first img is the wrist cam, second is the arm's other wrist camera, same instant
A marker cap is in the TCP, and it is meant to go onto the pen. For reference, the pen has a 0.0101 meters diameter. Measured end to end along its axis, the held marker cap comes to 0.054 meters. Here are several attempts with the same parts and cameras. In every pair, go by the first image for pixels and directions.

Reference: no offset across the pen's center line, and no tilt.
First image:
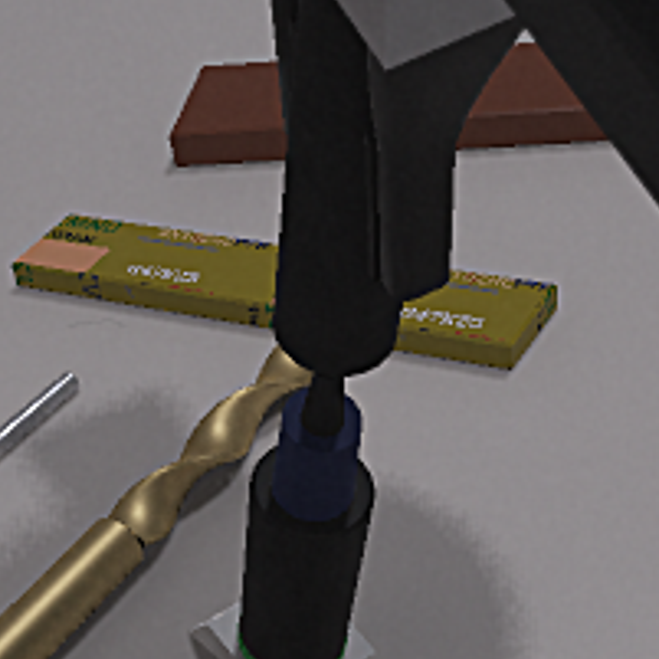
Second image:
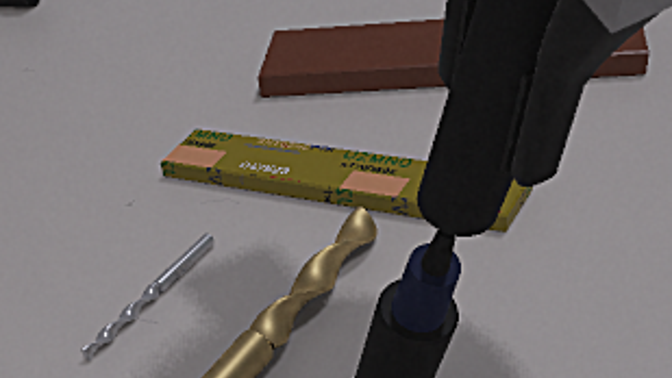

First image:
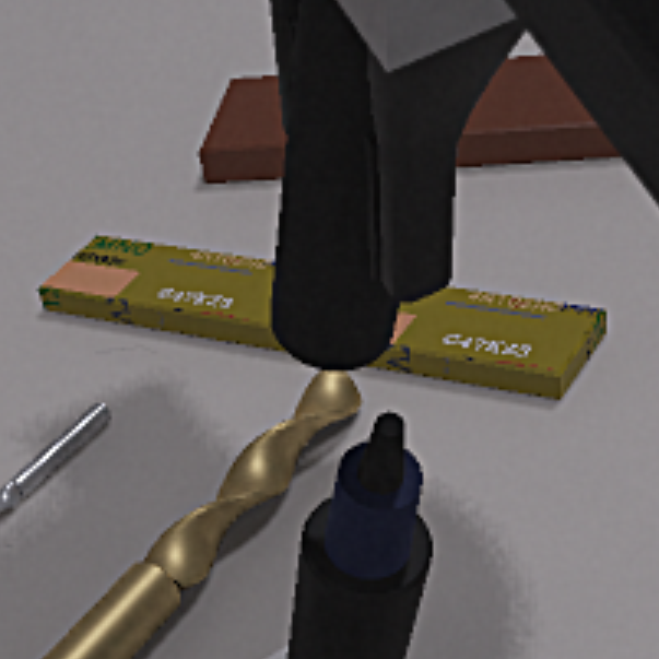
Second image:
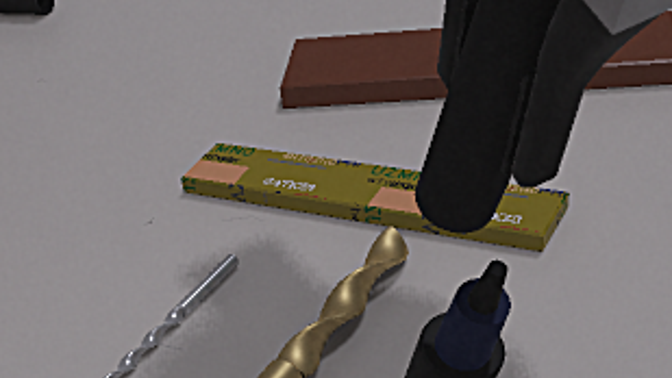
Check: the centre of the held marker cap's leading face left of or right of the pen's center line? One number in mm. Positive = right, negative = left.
-7
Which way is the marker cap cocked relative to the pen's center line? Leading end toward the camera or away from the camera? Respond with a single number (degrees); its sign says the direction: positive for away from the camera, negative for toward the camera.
2

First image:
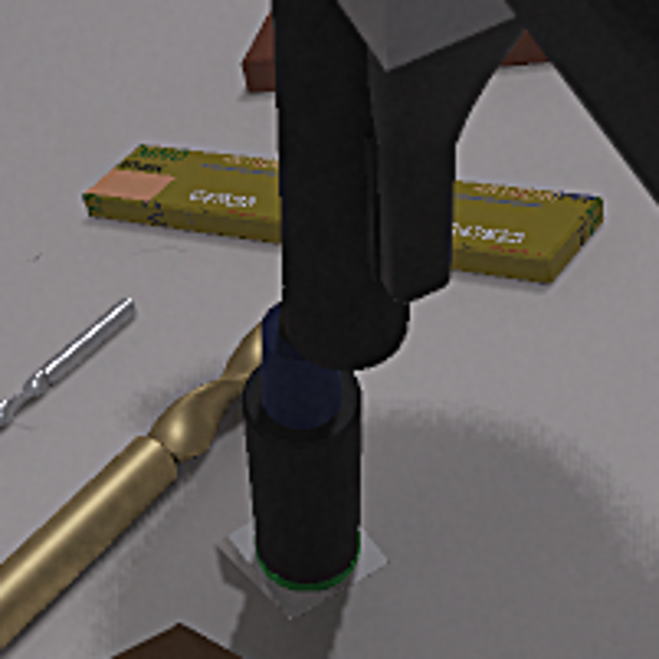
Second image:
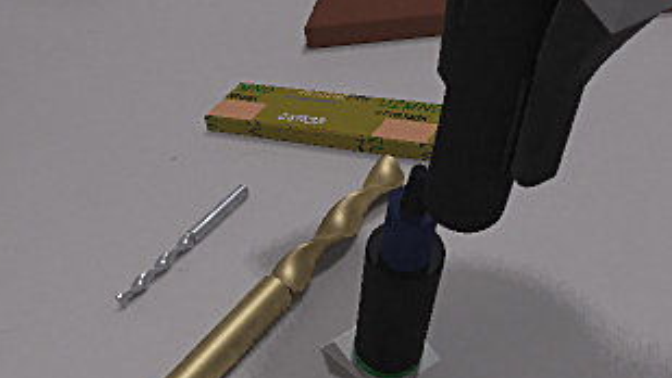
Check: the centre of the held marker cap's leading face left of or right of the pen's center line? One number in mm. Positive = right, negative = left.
5
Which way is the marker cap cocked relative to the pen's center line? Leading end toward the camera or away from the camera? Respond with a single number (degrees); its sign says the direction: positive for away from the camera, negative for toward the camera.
2

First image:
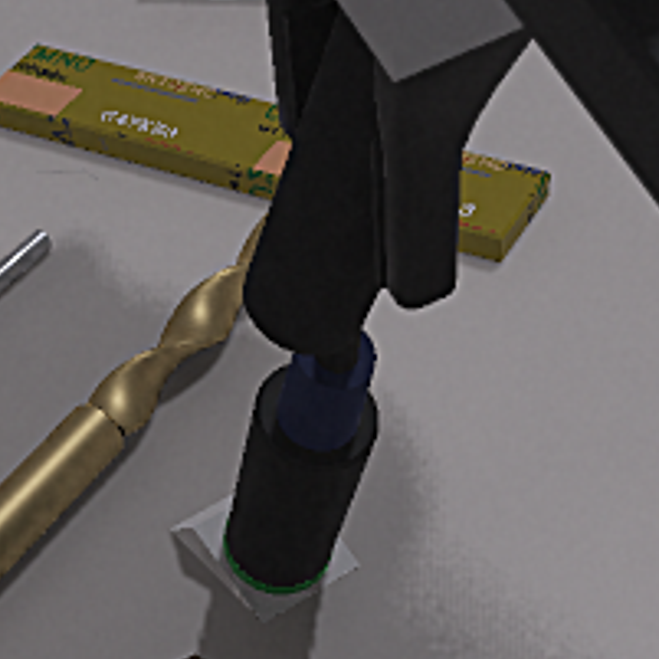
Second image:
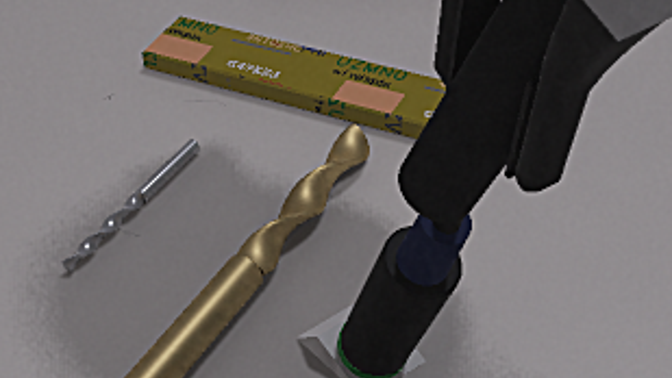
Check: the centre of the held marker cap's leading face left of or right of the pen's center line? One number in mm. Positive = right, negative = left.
-5
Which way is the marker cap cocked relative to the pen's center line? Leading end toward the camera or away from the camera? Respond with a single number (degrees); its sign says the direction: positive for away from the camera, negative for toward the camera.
-3
